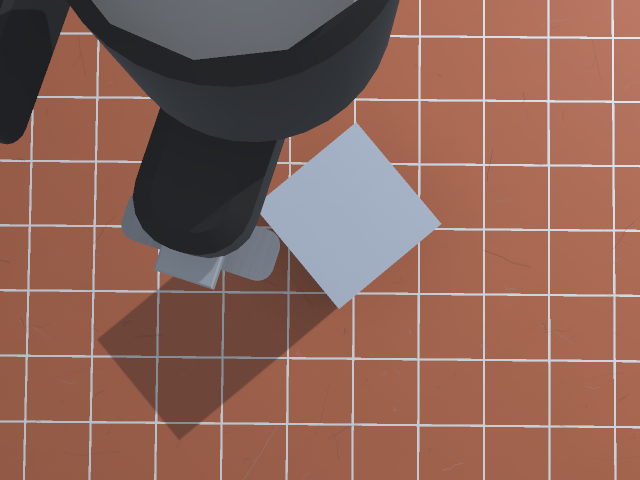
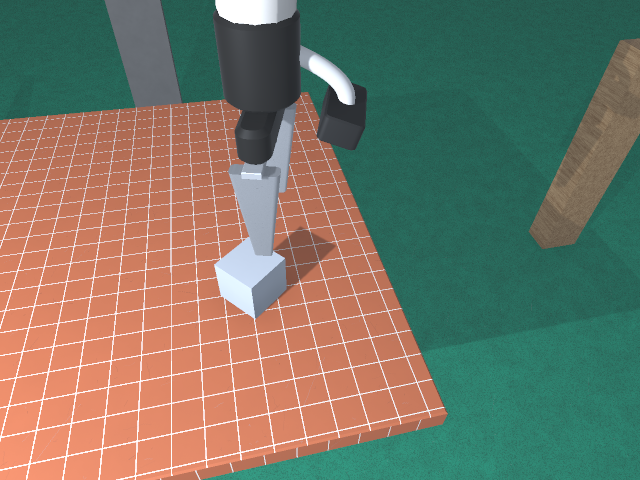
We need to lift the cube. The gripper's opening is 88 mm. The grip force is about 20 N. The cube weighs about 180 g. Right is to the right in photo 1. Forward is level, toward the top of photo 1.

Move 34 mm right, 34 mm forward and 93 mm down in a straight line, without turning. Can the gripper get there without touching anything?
No.
